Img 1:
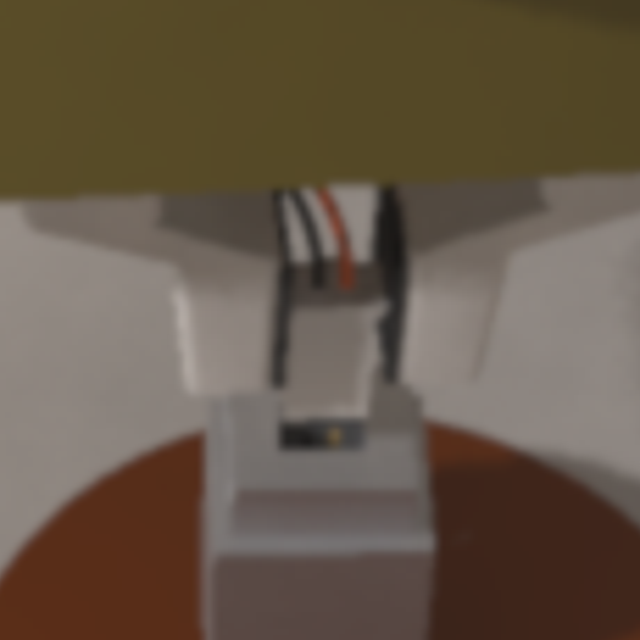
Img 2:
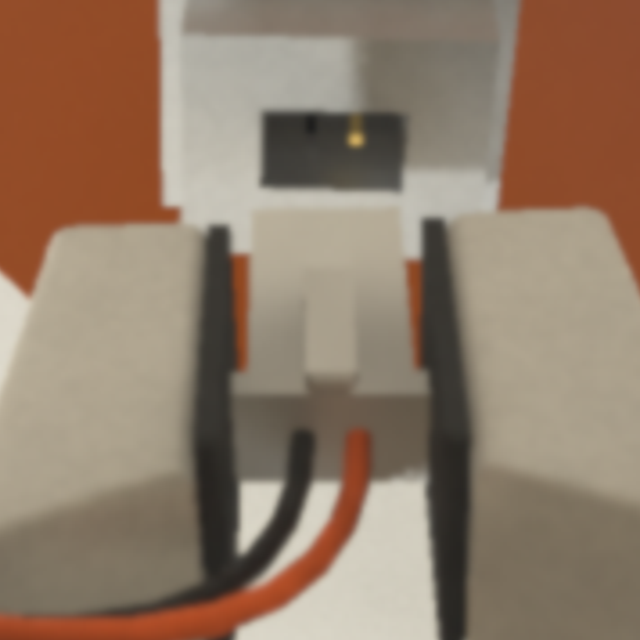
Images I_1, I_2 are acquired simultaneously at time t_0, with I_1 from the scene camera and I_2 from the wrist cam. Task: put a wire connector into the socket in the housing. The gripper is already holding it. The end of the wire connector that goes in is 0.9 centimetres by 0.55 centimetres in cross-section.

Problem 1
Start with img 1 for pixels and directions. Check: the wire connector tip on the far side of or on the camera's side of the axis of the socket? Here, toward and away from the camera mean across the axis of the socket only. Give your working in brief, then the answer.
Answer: Img 1: tip at (322, 399), socket at (321, 426)
Img 2: tip at (325, 243), socket at (333, 151)
Let g be the gap along the axis, d the offset away from img 1's camera, and s the offset to the right in img 1
s ≈ -0.1 mm
In img 1 it looks 2.9 mm out along the axis: 0.57 g + 0.82 d = 2.9
In img 2 it looks 5.7 mm out along the axis: 0.51 g - 0.85 d + 0.11 s = 5.7
Solving: g = 7.9 mm, d = -2.0 mm
Answer: Camera's side
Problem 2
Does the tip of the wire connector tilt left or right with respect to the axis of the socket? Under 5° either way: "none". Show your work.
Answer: Tip at (322, 399)
10 mm back along its center line: (327, 341)
If it were straight, that would be at (325, 343)
The difference has a component of 2.1 px right
At about 9.54 px/mm, that's 2.1 / 9.54 = 0.2 mm
Its rear end leans asin(0.2 / 10) = 1° that way, so its tip points left
Answer: none
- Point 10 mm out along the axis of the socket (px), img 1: (324, 372)
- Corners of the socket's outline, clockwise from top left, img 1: (276, 404), (363, 403), (366, 449), (279, 450)
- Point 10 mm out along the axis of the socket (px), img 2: (331, 236)
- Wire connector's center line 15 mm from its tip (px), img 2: (329, 387)
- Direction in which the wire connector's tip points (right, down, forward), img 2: [0.08, -0.59, 0.81]
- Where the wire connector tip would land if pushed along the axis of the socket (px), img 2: (326, 176)
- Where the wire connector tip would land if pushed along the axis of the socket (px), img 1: (319, 441)
